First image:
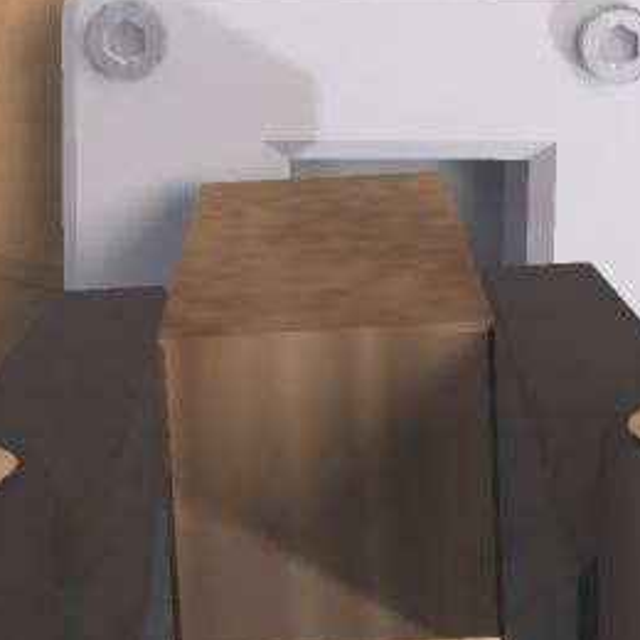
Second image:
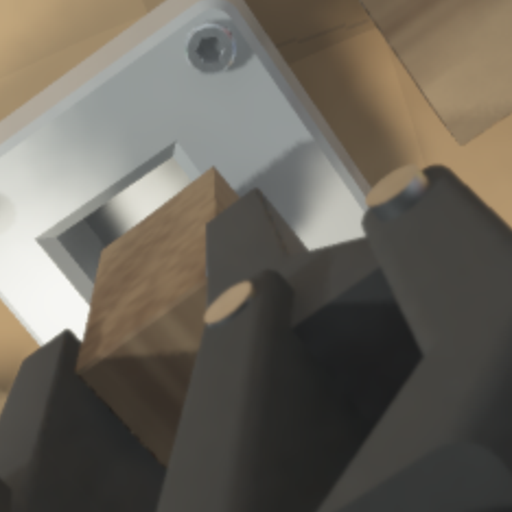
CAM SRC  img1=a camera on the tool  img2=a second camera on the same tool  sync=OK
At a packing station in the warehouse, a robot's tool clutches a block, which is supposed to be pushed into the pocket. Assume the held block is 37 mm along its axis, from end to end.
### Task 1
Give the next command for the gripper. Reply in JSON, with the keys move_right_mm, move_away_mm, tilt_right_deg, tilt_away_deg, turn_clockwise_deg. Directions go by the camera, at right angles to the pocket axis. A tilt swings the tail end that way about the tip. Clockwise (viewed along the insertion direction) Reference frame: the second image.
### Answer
{"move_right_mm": -6.2, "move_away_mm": 2.9, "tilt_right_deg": 0, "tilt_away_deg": 0, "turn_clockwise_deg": 3}
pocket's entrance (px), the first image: (407, 284)
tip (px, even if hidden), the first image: (328, 292)
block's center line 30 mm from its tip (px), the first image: (332, 446)
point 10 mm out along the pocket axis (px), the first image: (415, 323)
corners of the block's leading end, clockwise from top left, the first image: (207, 187), (438, 175), (446, 395), (220, 409)
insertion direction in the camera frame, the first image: [-0.06, -0.12, 0.99]
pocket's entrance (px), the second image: (156, 258)
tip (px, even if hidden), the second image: (201, 260)
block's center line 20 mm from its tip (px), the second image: (201, 321)
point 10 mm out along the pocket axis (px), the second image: (153, 285)
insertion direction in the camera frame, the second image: [0.03, -0.40, 0.92]
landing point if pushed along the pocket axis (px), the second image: (201, 241)
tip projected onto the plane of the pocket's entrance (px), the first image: (327, 265)
